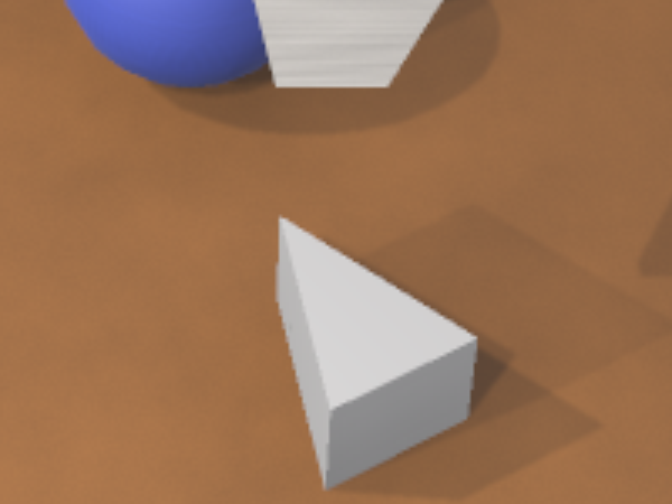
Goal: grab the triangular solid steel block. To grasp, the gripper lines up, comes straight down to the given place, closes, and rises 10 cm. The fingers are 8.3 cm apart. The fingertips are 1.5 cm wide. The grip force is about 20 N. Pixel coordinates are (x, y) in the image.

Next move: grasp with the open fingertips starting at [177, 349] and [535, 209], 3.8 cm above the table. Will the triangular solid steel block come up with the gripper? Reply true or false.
false
